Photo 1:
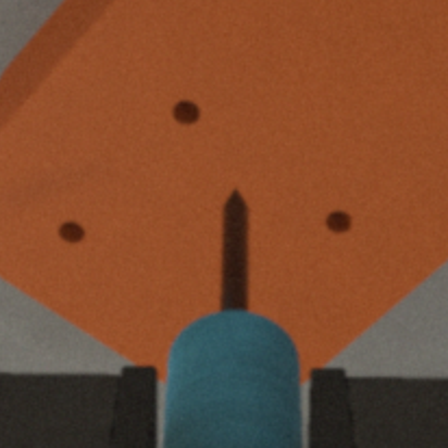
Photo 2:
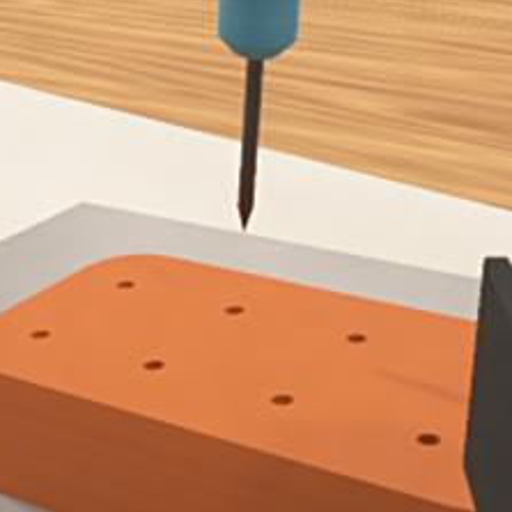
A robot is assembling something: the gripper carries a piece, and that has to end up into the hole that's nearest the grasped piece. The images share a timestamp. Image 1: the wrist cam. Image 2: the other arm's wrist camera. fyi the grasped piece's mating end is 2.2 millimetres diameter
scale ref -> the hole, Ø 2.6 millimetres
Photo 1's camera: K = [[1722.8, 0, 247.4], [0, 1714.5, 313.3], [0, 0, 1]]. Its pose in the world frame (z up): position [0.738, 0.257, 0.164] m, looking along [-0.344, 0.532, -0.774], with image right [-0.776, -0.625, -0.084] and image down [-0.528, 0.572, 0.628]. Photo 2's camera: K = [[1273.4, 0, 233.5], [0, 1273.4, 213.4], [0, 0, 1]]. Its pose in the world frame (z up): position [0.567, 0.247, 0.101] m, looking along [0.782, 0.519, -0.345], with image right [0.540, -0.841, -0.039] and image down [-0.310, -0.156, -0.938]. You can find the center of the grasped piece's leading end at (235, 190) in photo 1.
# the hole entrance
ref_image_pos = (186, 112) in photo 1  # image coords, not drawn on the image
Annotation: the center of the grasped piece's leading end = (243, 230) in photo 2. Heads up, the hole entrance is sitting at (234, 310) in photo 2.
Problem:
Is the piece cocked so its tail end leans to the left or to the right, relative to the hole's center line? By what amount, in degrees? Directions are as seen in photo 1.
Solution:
4 degrees right
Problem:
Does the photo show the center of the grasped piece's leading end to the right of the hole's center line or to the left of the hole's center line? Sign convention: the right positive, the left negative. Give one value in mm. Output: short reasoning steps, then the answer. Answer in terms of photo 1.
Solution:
Leading end at (235, 190), hole at (186, 112)
Gap along the axis ≈ 13.6 mm
Pushed straight in, it lands at (248, 105)
Its miss has a component of 60.3 px to the right
Scale that way ≈ 10.93 px/mm
Offset = 60.3 / 10.93 = 5.5 mm
So: 5.5
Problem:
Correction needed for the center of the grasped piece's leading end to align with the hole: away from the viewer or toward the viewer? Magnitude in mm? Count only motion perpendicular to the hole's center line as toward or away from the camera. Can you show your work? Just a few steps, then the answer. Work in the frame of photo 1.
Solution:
Photo 1: leading end at (235, 190), hole at (186, 112)
Photo 2: leading end at (243, 230), hole at (234, 310)
Let g be the gap along the axis, d the offset away from photo 1's camera, and s the offset to the right in photo 1
s ≈ 5.5 mm
In photo 1 it looks 5.6 mm out along the axis: 0.55 g + 0.84 d - 0.03 s = 5.6
In photo 2 it looks 10.0 mm out along the axis: 0.91 g + 0.03 d - 0.41 s = 10.0
Solving: g = 13.5 mm, d = -2.0 mm
So: 2.0 mm away
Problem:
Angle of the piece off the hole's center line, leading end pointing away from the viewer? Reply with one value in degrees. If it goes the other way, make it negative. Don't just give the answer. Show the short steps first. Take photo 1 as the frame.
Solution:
Leading end at (235, 190)
30 mm back along its center line: (233, 401)
If it were straight, that would be at (198, 428)
The difference has a component of 31.0 px toward the viewer
At about 10.29 px/mm, that's 31.0 / 10.29 = 3.0 mm
Its tail end leans asin(3.0 / 30) = 6° that way, so its leading end points away from the viewer
So: 6
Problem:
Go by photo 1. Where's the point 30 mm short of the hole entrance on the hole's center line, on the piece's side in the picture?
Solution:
(143, 317)
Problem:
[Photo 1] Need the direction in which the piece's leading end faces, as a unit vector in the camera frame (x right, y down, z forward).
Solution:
[0.00, -0.56, 0.83]
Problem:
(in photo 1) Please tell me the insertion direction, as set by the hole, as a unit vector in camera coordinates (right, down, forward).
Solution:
[0.08, -0.63, 0.77]
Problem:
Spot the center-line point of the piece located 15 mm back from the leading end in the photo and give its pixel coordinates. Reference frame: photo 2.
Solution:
(251, 120)
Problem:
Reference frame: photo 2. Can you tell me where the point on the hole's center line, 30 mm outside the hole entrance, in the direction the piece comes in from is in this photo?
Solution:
(225, 94)
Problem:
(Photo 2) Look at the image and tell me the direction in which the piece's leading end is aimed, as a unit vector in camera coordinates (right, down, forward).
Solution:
[-0.06, 0.91, 0.41]
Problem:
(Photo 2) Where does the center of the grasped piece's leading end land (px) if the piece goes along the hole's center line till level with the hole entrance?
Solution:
(247, 327)
